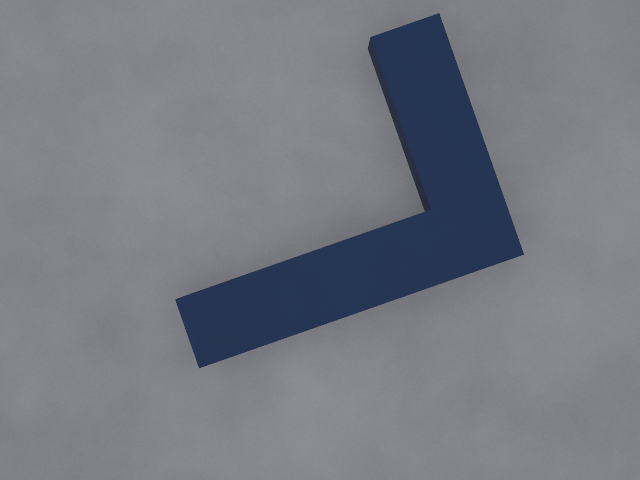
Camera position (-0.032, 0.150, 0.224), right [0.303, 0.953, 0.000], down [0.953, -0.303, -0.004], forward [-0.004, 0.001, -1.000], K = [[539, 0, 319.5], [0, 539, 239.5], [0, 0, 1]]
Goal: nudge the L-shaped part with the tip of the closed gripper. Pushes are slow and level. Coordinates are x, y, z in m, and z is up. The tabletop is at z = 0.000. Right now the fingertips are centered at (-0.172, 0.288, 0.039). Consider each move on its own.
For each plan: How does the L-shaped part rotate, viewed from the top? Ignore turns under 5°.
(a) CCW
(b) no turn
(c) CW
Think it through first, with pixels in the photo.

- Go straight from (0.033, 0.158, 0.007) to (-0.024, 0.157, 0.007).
Center of mass: (377, 220)
Path: (388, 390) to (341, 256)
Looking along the push, its line passes 0.018 m left of the center of mass.
Pushing on the left turns it clockwise.
Answer: c

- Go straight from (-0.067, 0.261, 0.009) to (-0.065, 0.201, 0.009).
Center of mass: (377, 220)
Path: (557, 76) to (417, 125)
Looking along the push, its line passes 0.030 m right of the center of mass.
Pushing on the right turns it counterclockwise.
Answer: a

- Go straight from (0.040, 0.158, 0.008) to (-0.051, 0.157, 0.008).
Center of mass: (377, 220)
Path: (393, 409) to (321, 193)
Looking along the push, its line passes 0.018 m left of the center of mass.
Pushing on the left turns it clockwise.
Answer: c

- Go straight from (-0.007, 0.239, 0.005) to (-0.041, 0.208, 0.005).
Center of mass: (377, 220)
Path: (548, 235) to (448, 178)
Looking along the push, its line passes 0.029 m right of the center of mass.
Pushing on the right turns it counterclockwise.
Answer: a

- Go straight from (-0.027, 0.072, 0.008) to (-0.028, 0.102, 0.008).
Center of mass: (377, 220)
Path: (138, 312) to (209, 287)
Looking along the push, its line passes 0.003 m right of the center of mass.
That leaves almost no lever to turn it.
Answer: b
